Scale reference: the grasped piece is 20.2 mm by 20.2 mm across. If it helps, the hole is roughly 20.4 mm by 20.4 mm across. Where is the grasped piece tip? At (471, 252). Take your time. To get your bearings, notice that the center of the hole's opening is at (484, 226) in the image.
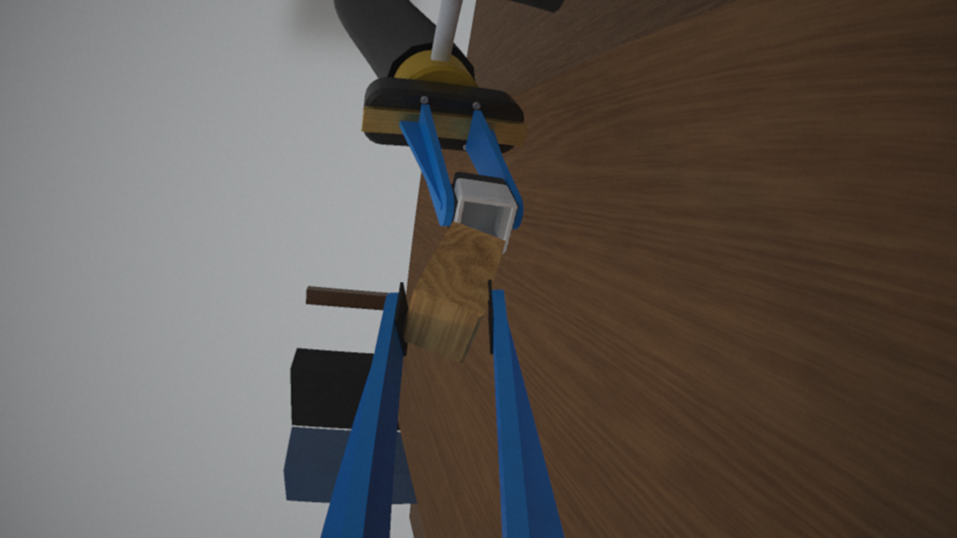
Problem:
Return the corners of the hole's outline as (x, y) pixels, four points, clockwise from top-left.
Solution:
(465, 201), (512, 208), (501, 249), (456, 244)
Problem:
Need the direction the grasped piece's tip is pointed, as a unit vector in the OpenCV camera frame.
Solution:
[0.19, -0.50, 0.85]
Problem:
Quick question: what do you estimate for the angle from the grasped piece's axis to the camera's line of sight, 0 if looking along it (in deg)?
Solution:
30
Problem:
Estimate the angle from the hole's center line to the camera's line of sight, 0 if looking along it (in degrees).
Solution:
27
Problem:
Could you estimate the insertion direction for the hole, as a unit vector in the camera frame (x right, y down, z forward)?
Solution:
[-0.12, -0.52, 0.84]
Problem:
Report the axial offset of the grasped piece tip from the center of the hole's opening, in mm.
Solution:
27.4
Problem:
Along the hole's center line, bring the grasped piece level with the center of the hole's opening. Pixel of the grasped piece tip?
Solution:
(464, 220)
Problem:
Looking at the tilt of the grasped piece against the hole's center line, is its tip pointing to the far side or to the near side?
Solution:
far side
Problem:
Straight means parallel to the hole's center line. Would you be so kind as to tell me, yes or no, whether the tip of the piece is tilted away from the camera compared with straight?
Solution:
Yes
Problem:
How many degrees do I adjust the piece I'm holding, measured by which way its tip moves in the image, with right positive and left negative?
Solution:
-17°
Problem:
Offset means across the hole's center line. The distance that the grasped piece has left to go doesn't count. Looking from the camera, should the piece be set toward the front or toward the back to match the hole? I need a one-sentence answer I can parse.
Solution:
It should be set toward the back.
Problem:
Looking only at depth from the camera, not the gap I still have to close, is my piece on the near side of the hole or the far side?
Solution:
It's on the near side.
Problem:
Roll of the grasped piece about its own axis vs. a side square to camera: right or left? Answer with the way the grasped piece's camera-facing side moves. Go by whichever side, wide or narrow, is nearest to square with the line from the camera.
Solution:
left
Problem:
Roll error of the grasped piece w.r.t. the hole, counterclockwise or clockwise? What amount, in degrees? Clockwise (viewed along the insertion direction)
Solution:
6 degrees clockwise
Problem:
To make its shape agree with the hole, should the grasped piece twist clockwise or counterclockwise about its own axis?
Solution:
counterclockwise
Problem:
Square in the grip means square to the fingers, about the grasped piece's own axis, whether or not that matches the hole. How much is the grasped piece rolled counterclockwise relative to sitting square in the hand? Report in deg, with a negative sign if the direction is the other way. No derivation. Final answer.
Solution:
-19
